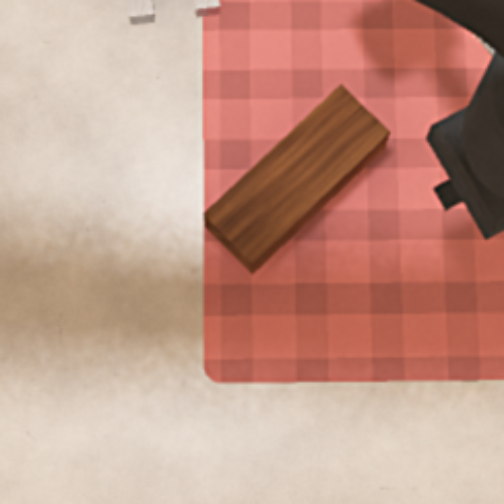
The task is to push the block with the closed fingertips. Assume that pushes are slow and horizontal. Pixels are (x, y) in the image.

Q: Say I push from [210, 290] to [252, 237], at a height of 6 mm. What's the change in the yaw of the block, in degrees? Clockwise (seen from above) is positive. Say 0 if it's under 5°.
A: 0

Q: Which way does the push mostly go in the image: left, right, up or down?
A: up
